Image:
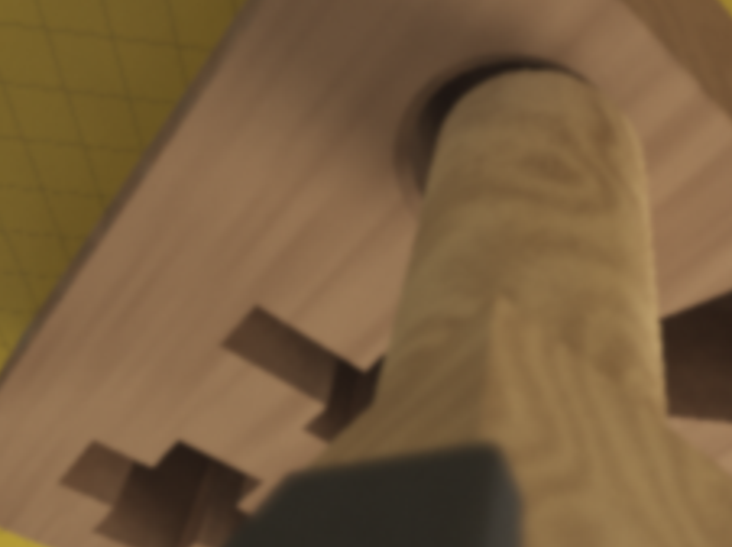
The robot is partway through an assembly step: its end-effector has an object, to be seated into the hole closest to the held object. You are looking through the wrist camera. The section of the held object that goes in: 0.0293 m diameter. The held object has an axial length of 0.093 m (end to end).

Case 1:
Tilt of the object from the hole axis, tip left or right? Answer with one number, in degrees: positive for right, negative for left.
1
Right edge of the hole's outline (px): (620, 185)
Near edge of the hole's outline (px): (521, 69)
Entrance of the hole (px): (515, 174)
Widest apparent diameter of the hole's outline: 214 px
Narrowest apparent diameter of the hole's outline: 191 px

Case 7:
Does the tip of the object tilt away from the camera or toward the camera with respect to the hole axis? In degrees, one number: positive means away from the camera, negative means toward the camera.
2

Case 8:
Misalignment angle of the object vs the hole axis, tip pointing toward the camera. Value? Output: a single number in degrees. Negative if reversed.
-2
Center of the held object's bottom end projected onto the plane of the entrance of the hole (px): (540, 173)
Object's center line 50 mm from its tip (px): (522, 420)

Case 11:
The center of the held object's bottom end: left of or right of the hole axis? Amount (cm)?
Right, 0.35 cm

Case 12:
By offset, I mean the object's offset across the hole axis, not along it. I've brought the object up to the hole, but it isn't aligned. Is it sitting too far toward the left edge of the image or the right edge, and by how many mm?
The right edge, 3.5 mm
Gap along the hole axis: 0.08 cm
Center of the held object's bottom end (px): (540, 176)
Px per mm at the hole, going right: 7.1
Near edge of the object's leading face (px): (548, 71)

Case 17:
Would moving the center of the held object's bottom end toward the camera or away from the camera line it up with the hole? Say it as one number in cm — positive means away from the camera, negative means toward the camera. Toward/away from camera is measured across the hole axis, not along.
0.06
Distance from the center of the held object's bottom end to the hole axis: 0.35 cm
